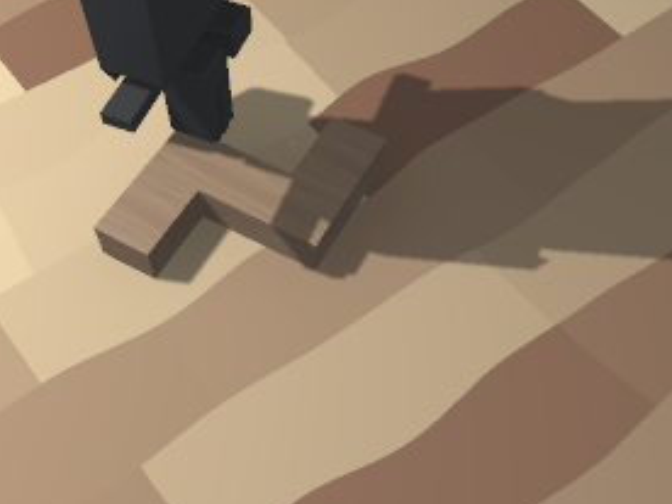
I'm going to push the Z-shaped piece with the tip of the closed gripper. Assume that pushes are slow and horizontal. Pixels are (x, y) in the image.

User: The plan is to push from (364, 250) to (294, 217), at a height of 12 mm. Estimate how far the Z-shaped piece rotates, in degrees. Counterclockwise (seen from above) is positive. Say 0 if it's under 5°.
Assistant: 0
